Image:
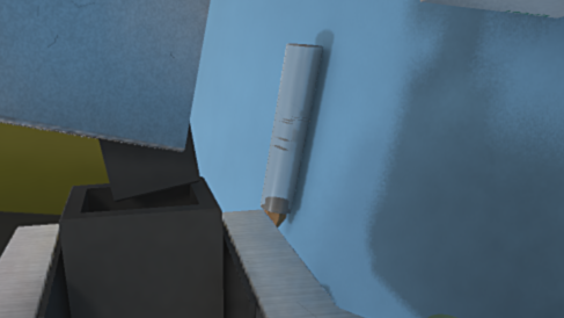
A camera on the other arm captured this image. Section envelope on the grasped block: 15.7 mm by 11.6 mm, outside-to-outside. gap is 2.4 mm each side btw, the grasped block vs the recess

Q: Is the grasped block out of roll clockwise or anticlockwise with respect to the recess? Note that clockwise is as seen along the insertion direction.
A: Anticlockwise
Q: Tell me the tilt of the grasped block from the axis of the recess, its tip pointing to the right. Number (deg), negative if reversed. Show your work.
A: Tip at x=154, y=185
10 mm back along its center line: x=142, y=131
If it were straight, that would be at x=151, y=130
The difference has a component of 8.7 px to the left
At about 5.59 px/mm, that's 8.7 / 5.59 = 1.6 mm
Its rear end leans asin(1.6 / 10) = 9° that way, so its tip points to the right
Final answer: 9
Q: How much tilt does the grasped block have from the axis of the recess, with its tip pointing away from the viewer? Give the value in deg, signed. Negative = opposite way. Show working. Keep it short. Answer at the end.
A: If it were straight, the grasped block would be seen about 76° from end-on
It's seen about 76° from end-on
Its rear end leans 76 - 76 = 0°
Final answer: 0
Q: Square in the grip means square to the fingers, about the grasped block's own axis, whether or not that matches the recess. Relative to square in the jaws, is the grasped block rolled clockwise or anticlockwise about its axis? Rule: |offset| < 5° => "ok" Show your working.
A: Across its tip, its midline runs from x=116, y=194 to x=193, y=175
Square in the fingers, that would run from x=119, y=197 to x=188, y=173
So it's rolled about 22° clockwise
Final answer: Clockwise
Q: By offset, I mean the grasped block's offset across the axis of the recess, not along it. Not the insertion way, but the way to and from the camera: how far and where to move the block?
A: 1.6 mm closer to the camera
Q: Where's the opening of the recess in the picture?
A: x=138, y=195
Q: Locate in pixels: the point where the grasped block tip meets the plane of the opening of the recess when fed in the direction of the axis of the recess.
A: x=155, y=192
